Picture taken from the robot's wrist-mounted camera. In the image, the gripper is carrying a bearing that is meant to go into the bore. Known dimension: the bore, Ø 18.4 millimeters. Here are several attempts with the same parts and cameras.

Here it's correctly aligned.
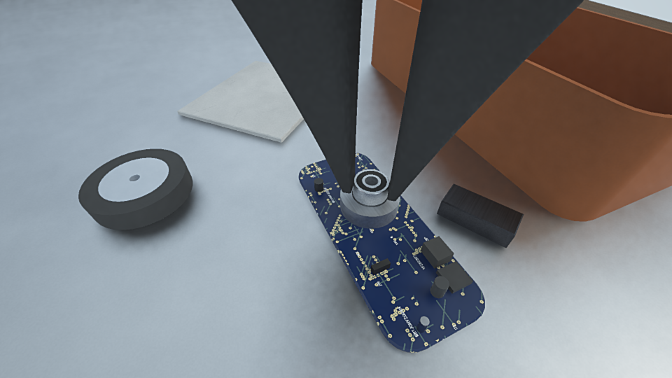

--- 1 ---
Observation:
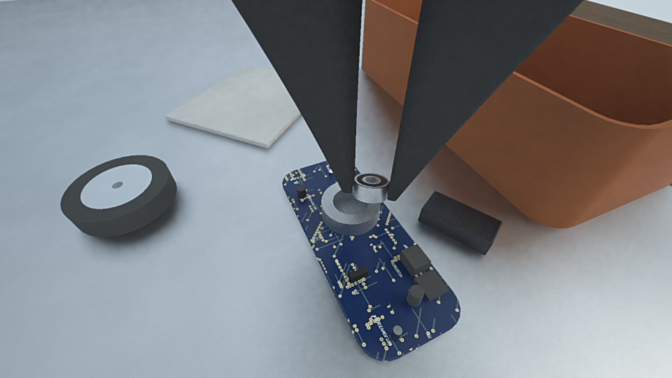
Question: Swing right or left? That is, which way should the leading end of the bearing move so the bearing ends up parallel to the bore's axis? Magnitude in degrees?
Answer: 0 degrees

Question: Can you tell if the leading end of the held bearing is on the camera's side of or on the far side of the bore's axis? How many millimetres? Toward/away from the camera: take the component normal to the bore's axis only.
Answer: far side, 2.0 mm

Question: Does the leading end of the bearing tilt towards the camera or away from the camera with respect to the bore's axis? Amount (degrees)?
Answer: towards, 18 degrees

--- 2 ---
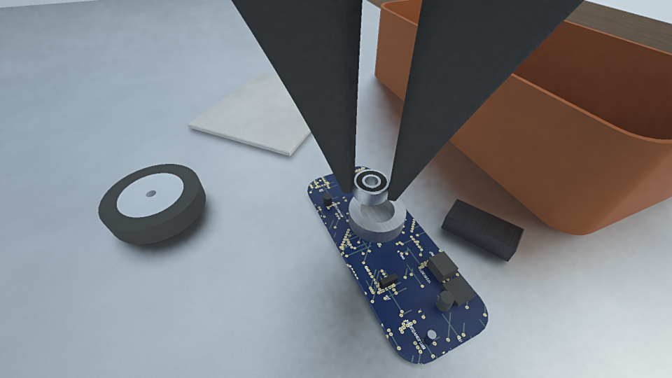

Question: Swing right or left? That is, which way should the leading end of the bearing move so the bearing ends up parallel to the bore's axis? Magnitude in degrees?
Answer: 0 degrees

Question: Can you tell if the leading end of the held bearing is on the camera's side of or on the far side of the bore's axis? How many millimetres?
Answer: far side, 0.3 mm

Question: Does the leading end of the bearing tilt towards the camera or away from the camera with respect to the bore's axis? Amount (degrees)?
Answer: 0 degrees

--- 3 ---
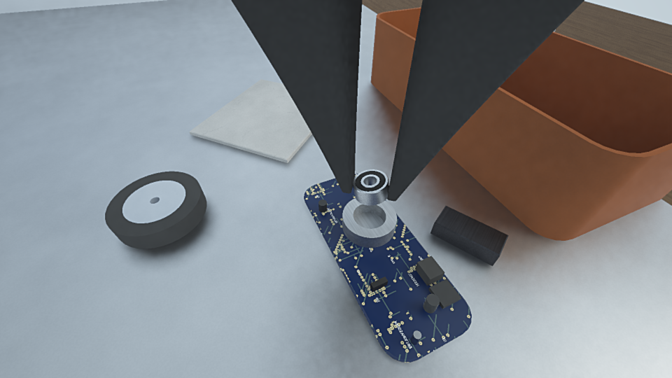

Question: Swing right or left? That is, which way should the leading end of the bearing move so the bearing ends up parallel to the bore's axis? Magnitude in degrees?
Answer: left, 11 degrees

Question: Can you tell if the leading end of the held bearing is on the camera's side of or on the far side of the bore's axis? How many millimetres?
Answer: camera's side, 1.9 mm

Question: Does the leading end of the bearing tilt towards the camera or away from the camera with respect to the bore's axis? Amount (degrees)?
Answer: 0 degrees

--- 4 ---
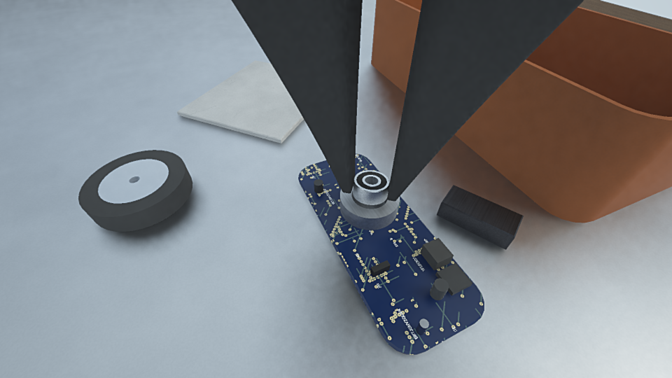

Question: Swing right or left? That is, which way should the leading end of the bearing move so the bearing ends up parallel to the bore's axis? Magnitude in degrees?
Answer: 0 degrees

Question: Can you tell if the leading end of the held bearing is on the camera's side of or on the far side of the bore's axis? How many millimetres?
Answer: far side, 0.2 mm

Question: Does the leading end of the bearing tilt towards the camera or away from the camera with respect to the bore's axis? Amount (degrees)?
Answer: towards, 7 degrees

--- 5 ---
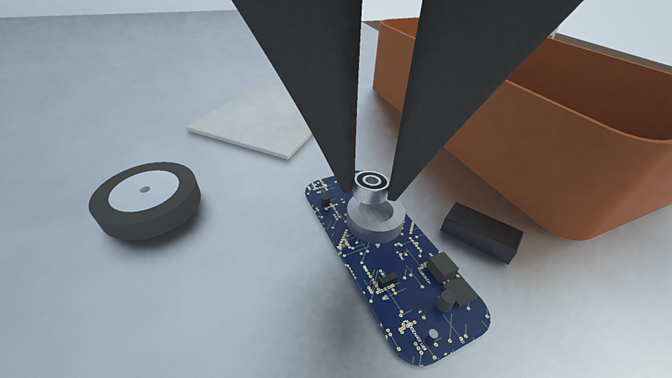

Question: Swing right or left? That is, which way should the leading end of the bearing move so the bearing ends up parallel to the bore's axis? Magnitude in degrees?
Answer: right, 1 degree

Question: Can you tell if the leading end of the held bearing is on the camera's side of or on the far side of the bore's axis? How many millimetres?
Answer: far side, 0.4 mm

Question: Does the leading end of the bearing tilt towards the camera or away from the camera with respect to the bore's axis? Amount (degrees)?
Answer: towards, 6 degrees

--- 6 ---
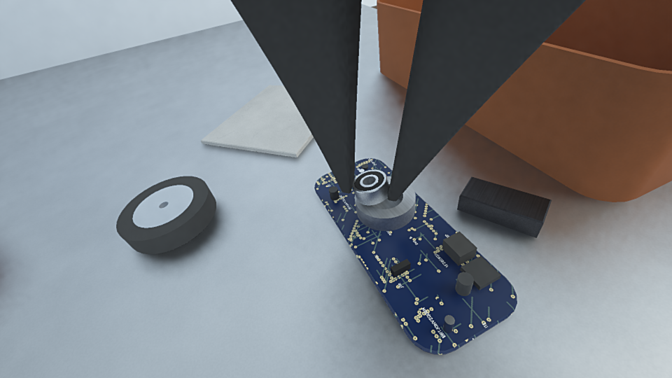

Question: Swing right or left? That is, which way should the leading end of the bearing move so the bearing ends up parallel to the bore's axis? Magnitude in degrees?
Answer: left, 9 degrees

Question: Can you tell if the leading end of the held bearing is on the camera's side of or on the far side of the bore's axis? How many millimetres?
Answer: far side, 1.0 mm

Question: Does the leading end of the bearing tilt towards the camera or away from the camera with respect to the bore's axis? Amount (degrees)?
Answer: towards, 3 degrees

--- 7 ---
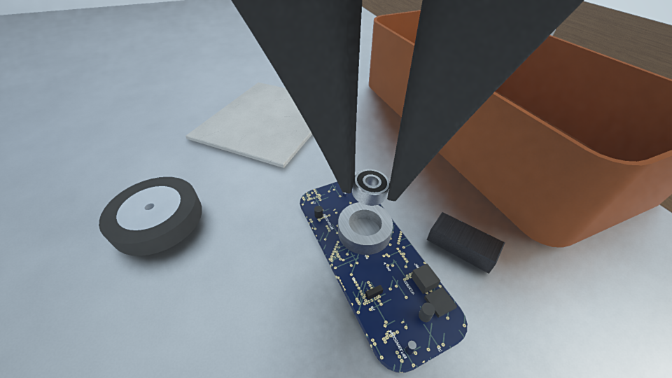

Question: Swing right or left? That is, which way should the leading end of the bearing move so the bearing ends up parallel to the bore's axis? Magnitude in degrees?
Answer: right, 6 degrees

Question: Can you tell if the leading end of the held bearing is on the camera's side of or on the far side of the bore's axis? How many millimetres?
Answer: far side, 1.8 mm

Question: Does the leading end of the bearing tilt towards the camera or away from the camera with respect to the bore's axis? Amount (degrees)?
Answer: away, 1 degree
